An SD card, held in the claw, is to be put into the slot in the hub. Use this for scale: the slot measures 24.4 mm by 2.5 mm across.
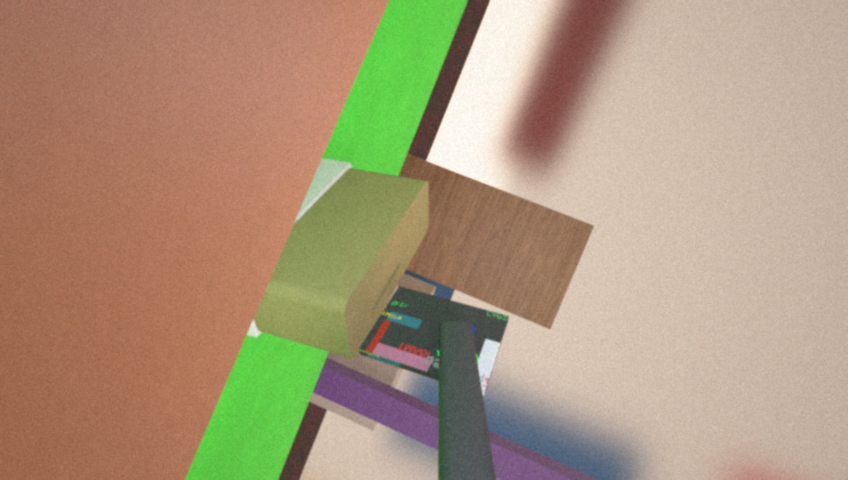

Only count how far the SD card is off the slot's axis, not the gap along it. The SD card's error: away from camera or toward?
Toward the camera.
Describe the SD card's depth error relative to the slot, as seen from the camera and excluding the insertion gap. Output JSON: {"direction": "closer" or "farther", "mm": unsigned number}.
{"direction": "closer", "mm": 20.0}
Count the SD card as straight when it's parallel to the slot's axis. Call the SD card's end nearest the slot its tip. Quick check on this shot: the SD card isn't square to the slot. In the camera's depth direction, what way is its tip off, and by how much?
Away from the camera, 2°
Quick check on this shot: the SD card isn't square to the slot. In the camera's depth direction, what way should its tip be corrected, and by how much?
Toward the camera, 2°
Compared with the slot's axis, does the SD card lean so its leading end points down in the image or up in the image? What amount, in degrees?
up, 2°
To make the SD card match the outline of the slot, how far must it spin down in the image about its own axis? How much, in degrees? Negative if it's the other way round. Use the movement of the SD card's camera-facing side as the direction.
0
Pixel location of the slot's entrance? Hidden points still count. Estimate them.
(387, 285)
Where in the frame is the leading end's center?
(380, 317)
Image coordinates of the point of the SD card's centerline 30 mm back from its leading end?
(489, 350)
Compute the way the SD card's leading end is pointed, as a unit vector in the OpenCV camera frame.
[-0.93, -0.22, 0.30]
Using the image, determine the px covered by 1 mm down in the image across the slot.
3.1
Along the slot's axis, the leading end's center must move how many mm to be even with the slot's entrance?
7.0 mm
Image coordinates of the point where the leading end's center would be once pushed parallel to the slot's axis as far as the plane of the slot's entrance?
(356, 311)
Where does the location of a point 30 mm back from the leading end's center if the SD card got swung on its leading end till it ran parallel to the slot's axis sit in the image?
(490, 346)
